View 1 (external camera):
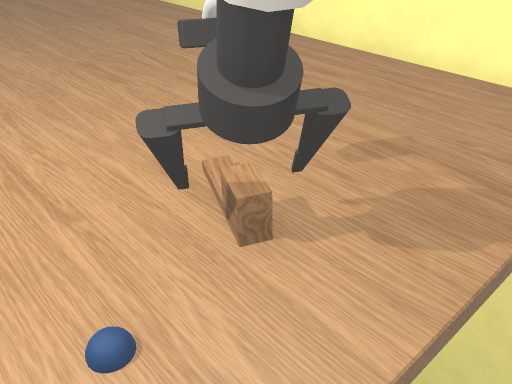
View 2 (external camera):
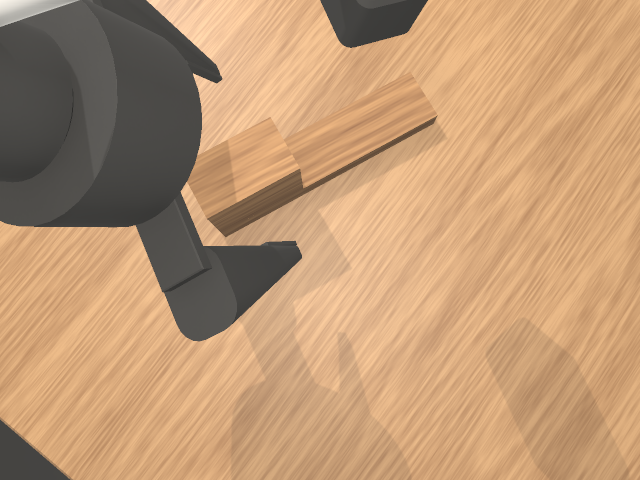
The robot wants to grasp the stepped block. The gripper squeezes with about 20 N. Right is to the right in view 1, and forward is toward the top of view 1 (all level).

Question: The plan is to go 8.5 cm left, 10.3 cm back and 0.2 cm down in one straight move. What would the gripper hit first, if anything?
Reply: The stepped block
